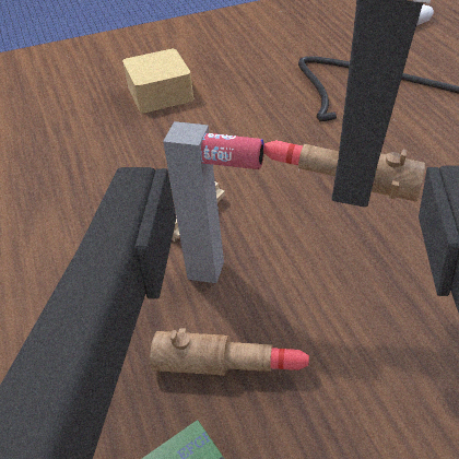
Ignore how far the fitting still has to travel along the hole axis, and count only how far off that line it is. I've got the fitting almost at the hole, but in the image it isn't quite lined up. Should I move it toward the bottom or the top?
bottom
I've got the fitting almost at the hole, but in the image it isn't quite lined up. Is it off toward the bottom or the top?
top
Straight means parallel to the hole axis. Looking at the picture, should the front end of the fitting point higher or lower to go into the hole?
lower
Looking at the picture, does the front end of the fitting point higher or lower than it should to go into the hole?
higher
